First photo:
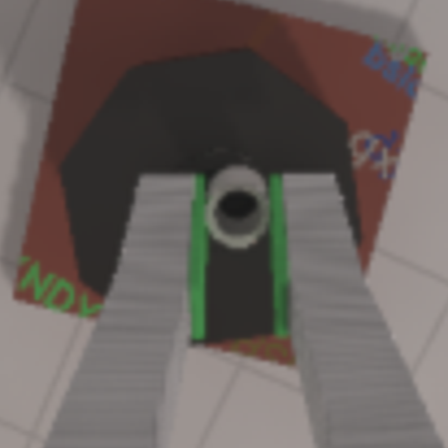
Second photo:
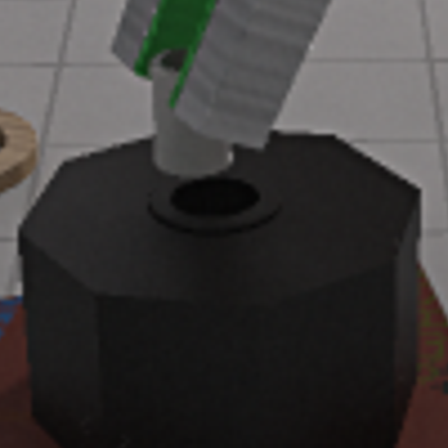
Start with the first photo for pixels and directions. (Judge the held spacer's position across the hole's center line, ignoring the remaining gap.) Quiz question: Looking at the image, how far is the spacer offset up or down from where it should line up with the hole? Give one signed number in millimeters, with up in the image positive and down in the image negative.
+1.8 mm

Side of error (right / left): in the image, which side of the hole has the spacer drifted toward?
Right

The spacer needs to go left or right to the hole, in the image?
Left
